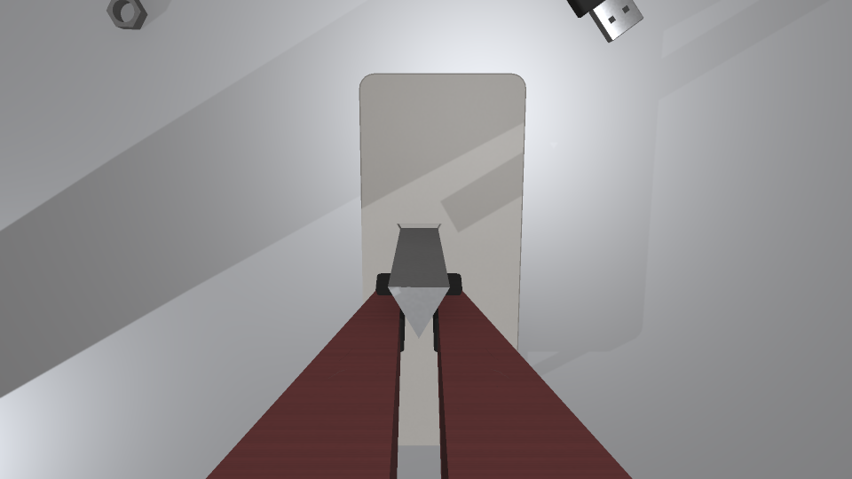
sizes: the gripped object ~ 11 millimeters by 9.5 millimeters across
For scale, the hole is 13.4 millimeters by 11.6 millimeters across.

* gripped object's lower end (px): (419, 238)
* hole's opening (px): (419, 236)
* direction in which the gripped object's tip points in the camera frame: [0.00, -0.17, 0.98]
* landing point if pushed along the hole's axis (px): (419, 234)
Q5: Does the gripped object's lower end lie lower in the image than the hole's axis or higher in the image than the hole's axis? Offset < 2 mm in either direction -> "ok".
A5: ok
